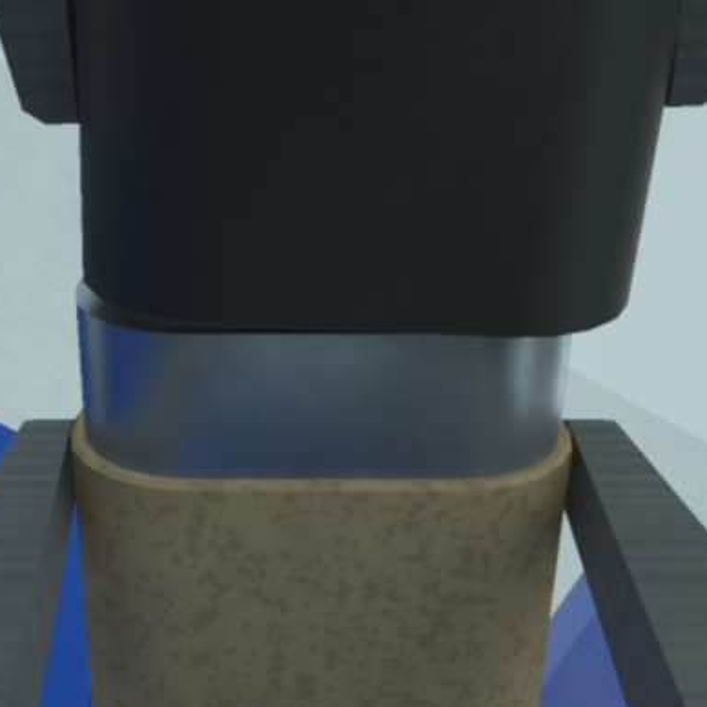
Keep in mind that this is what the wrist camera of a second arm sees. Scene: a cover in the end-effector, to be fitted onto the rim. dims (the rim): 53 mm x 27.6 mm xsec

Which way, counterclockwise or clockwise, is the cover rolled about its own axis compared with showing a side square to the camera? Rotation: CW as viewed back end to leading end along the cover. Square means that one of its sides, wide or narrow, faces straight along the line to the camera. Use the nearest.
counterclockwise

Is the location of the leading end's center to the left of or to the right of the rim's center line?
right

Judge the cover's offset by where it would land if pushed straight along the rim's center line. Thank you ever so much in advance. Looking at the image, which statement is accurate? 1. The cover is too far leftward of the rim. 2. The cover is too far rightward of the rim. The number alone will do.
2

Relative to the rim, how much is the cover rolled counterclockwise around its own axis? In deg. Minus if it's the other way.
-1.1

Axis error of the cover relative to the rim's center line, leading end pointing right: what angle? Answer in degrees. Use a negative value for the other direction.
-2.1

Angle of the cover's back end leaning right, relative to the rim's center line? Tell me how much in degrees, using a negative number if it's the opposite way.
+2.1

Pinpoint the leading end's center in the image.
(352, 277)

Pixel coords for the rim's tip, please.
(323, 286)

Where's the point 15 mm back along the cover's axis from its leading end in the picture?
(362, 136)

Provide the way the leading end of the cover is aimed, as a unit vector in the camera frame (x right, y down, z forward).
[-0.04, 0.90, 0.44]

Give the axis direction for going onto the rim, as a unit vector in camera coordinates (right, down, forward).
[0.00, 0.90, 0.44]

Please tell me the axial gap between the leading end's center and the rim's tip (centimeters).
0.12

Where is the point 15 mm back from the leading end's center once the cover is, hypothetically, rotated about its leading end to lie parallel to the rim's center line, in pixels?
(357, 136)

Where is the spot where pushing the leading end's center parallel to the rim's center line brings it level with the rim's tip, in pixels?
(351, 287)
